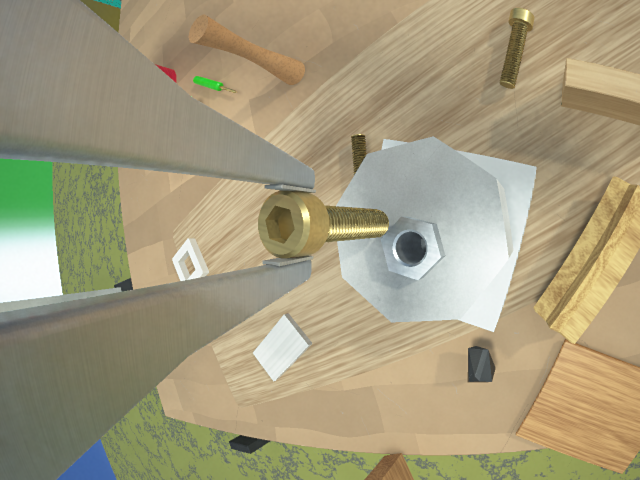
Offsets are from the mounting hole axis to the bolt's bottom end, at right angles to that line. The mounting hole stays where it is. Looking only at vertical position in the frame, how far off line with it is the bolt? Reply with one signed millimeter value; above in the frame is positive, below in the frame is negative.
+11.3 mm
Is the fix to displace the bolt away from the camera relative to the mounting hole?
No
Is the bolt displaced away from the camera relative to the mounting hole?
Yes
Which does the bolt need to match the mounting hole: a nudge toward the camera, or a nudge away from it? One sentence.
It needs a nudge toward the camera.
